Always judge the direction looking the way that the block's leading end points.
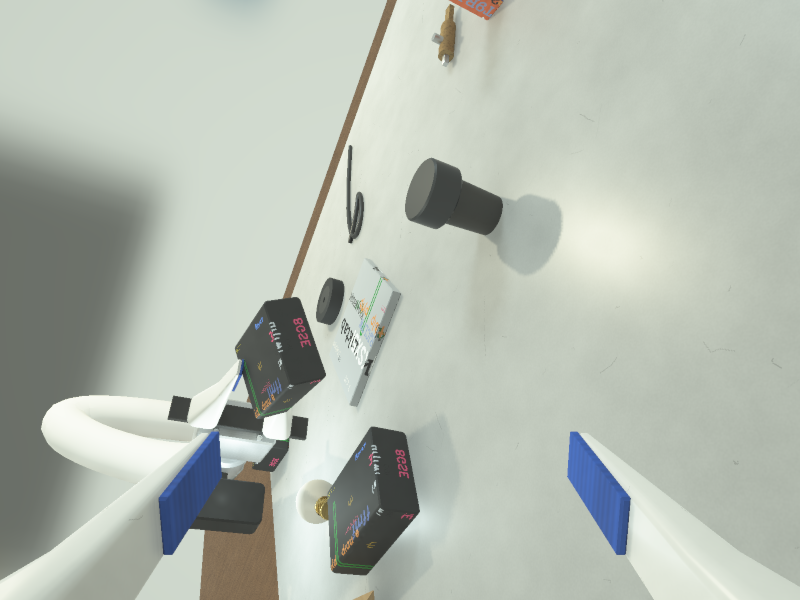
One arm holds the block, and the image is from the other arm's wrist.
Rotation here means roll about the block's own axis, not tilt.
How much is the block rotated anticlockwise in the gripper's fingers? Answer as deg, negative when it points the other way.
-25.8

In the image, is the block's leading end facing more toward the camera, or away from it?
toward

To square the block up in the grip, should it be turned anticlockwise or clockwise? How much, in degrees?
anticlockwise, 25.8°
